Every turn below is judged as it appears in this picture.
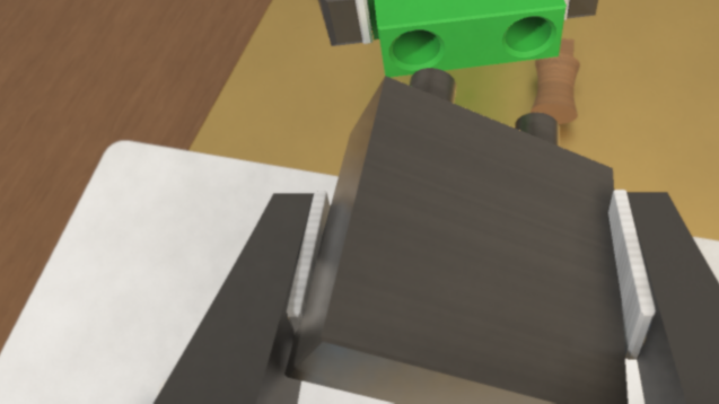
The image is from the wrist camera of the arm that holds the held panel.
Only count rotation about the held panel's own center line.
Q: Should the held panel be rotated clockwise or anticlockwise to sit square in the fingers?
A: anticlockwise

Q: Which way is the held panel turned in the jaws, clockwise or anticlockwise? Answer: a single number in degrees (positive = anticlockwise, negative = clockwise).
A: -27
